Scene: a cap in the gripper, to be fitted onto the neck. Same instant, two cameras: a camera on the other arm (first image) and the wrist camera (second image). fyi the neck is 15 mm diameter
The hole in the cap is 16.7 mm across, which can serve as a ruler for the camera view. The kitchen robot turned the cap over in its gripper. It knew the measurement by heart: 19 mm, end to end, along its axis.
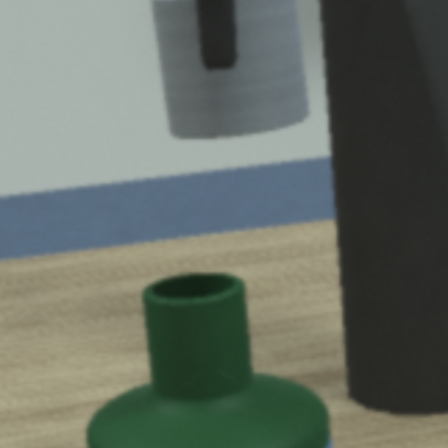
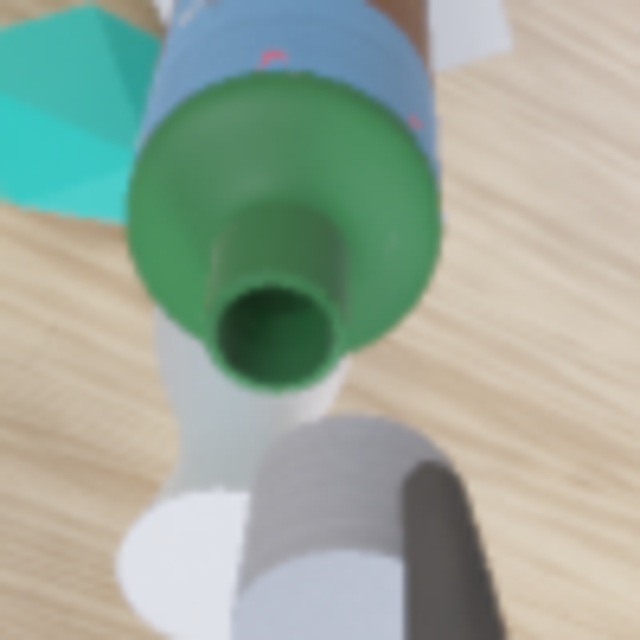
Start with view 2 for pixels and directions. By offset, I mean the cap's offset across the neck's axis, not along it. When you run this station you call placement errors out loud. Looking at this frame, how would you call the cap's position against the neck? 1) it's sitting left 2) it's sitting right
2

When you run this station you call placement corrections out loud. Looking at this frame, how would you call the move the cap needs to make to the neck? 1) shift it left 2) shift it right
1

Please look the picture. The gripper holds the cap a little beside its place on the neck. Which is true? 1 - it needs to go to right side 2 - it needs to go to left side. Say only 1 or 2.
2

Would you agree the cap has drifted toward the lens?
No

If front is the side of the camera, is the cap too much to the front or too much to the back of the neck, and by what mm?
Too much to the back, 2.4 mm.

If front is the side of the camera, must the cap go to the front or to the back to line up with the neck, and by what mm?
To the front, 2.4 mm.
